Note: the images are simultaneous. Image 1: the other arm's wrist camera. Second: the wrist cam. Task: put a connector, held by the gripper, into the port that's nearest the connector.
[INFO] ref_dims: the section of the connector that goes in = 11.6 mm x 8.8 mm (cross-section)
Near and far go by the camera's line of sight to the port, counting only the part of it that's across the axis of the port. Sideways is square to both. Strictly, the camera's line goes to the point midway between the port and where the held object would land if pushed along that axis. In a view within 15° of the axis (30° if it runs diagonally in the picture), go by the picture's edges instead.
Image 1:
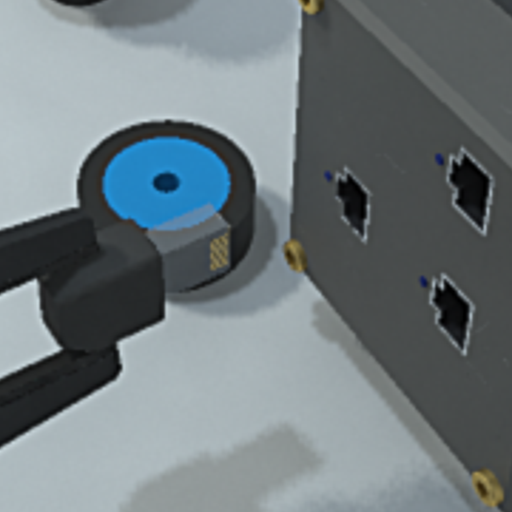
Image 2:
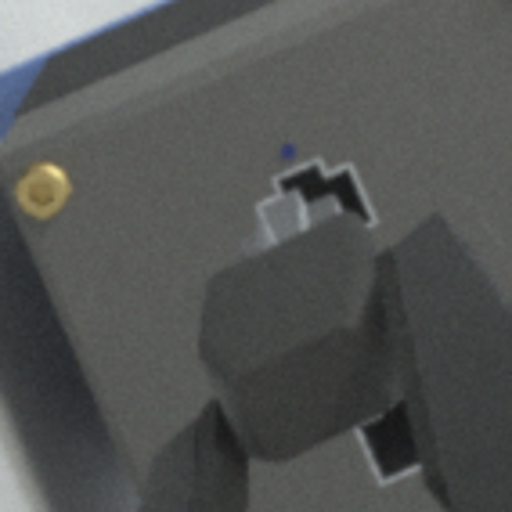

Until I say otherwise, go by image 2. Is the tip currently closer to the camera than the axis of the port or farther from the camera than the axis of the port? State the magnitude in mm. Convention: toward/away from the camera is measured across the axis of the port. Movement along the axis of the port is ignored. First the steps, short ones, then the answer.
Image 2: tip at [298, 242], port at [316, 213]
Image 1: tip at [219, 236], port at [355, 204]
Let g be the gap along the axis, d the offset away from image 2's camera, and s the offset to the right in image 2
s ≈ -2.4 mm
In image 2 it looks 2.7 mm out along the axis: 0.32 g + 0.95 d + 0.02 s = 2.7
In image 1 it looks 25.2 mm out along the axis: 0.9 g - 0.14 d - 0.41 s = 25.2
Solving: g = 26.0 mm, d = -5.9 mm
=> closer, 5.9 mm
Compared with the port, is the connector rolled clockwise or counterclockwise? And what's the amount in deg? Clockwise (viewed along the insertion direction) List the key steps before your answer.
Across its tip, its midline runs from [251, 266] to [346, 219]
Matched to the port, that would run from [250, 264] to [347, 221]
So it's rolled about 2° counterclockwise
=> counterclockwise, 2°
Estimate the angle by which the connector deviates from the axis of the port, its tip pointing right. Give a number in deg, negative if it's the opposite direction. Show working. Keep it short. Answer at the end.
Tip at [298, 242]
30 mm back along its center line: [310, 366]
If it were straight, that would be at [310, 366]
The difference has a component of 0.0 px left
At about 11.33 px/mm, that's 0.0 / 11.33 = 0.0 mm
Its back end leans asin(0.0 / 30) = 0° that way
=> 0
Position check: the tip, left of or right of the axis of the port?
left
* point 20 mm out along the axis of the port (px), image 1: [265, 245]
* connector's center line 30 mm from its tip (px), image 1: [75, 301]
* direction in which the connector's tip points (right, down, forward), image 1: [0.86, -0.29, 0.41]
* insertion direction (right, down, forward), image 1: [0.86, -0.29, 0.41]
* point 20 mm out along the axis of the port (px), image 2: [324, 274]
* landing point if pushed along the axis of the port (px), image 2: [292, 168]
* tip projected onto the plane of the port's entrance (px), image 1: [335, 184]
